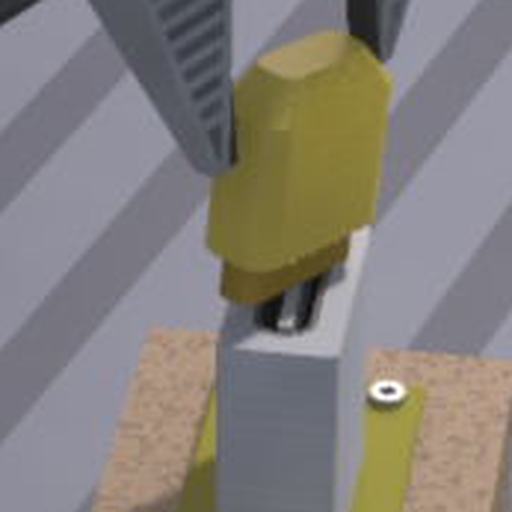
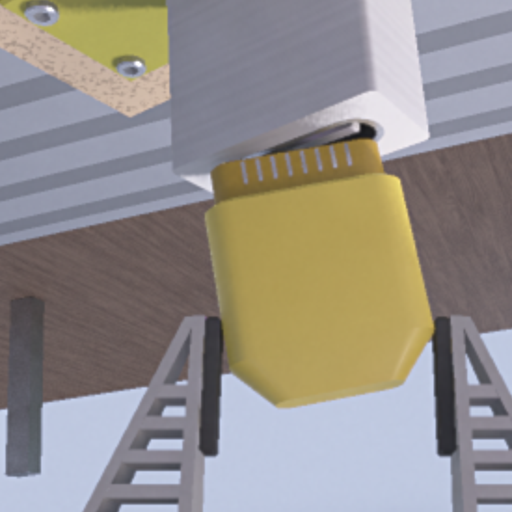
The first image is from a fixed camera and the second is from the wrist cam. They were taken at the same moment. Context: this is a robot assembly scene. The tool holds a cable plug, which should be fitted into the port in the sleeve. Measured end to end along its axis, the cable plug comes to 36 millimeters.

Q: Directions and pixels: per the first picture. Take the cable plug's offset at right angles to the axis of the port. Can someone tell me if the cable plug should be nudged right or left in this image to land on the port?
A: It should be nudged right.
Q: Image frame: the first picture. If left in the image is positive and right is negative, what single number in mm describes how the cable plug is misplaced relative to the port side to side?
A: +2 mm
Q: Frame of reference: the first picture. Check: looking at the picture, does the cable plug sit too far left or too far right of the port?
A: Too far left
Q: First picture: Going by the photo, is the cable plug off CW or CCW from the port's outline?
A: It's off 32° CW.
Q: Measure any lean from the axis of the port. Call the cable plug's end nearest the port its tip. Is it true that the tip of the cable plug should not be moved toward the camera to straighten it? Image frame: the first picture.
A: Yes
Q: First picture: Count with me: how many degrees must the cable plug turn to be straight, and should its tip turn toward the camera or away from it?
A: 3 degrees, away from the camera.
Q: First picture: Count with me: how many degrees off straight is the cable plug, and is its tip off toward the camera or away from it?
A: 3 degrees, toward the camera.
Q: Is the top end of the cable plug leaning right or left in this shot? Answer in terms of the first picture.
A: Right.
